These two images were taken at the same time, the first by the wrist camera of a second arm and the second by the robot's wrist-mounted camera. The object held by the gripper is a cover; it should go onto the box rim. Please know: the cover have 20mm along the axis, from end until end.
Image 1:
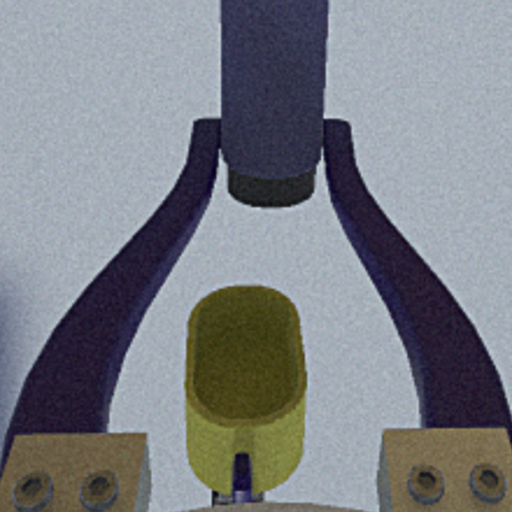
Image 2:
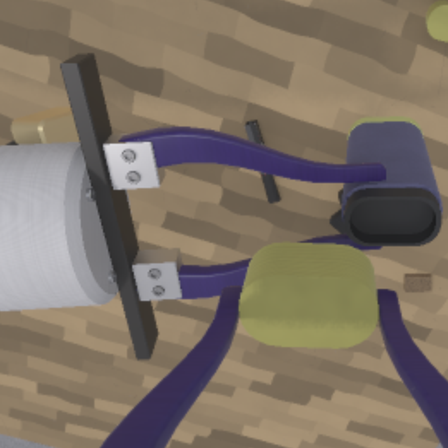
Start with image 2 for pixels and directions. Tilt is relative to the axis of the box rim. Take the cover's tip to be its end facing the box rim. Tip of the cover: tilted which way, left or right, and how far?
3° to the left
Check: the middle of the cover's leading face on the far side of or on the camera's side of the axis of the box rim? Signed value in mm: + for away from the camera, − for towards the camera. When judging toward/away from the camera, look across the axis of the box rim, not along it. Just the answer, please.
6
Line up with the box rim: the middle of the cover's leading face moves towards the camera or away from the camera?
Towards
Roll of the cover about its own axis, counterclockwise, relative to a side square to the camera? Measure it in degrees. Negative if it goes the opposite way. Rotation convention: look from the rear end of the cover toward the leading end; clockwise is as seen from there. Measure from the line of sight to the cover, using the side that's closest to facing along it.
2
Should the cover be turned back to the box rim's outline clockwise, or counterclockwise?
counterclockwise
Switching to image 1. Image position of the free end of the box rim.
(271, 167)
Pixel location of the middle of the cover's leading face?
(245, 347)
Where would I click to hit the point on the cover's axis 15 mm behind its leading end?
(244, 396)
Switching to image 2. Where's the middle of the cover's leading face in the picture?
(311, 277)
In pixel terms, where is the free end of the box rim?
(392, 222)
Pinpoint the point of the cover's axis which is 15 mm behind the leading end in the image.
(309, 303)
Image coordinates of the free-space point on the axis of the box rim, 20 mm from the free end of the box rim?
(395, 248)
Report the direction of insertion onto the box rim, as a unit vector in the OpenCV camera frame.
[0.05, -0.48, 0.88]
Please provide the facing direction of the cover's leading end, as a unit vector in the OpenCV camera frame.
[0.00, -0.48, 0.88]
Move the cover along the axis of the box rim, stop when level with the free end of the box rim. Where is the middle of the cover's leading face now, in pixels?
(318, 234)
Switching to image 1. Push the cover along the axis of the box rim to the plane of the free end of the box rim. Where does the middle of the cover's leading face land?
(246, 233)
